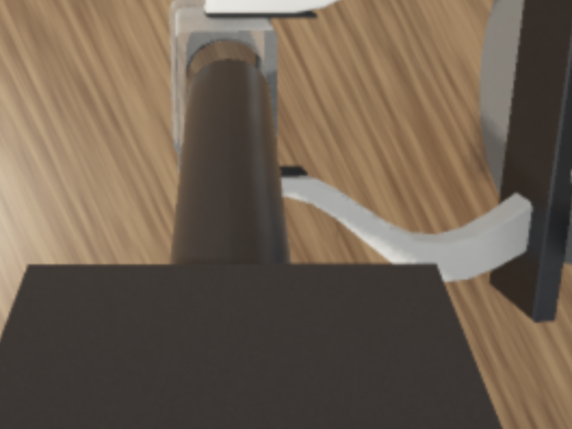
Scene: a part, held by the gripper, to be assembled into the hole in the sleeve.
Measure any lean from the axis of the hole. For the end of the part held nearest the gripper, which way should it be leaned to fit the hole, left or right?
right
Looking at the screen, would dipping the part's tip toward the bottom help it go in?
Yes
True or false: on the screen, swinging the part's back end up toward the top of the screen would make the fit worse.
False
